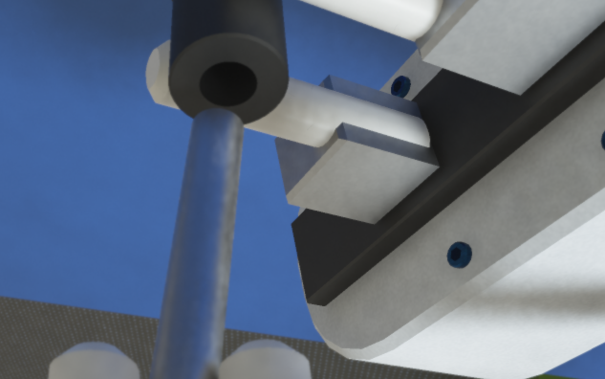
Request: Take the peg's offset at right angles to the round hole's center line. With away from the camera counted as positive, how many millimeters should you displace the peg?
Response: -3 mm
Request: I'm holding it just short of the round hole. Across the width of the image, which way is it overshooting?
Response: To the left.
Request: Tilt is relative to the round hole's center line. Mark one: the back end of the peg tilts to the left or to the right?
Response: left
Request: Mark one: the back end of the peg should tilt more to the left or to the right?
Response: right
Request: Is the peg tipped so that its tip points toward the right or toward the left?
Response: Its tip points toward the right.
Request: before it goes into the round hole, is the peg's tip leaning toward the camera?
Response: no
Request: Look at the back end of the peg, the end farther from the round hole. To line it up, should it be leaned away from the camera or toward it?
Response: Away
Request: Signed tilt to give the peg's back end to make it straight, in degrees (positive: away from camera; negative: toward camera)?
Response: +2.8°
